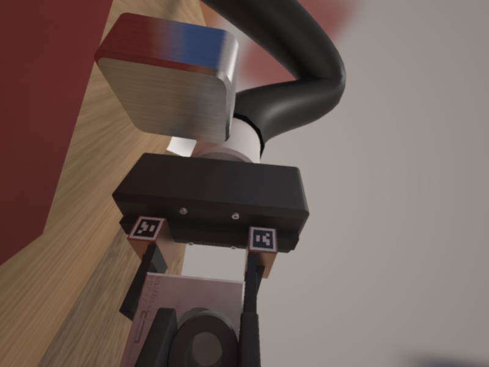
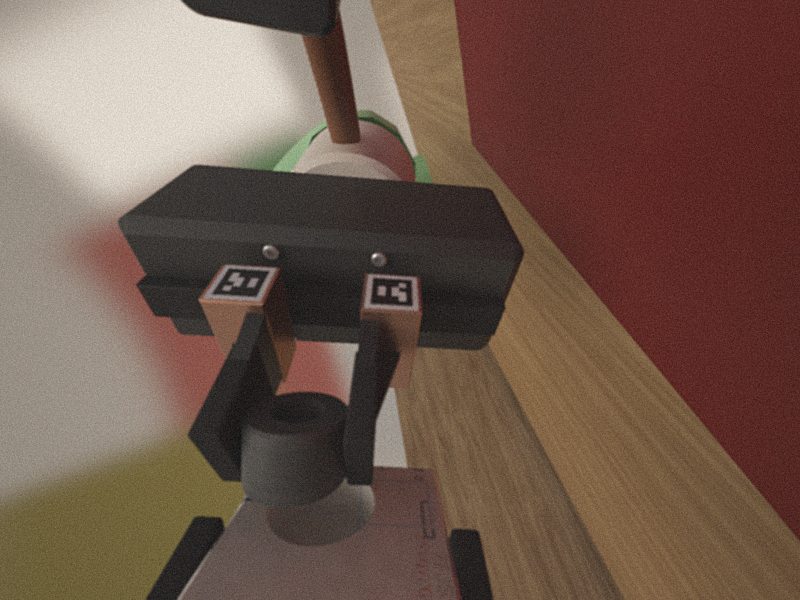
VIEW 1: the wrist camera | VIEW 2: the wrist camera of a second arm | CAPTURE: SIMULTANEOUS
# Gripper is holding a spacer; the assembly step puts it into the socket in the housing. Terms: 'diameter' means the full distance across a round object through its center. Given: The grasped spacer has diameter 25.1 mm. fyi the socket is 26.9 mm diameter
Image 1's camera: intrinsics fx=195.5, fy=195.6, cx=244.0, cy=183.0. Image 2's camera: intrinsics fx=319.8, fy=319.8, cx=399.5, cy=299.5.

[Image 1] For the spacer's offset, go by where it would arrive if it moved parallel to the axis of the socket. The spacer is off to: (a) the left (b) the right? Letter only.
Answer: b
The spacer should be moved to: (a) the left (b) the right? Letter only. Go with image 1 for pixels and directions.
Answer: a
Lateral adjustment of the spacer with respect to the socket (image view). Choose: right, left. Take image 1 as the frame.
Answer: Left
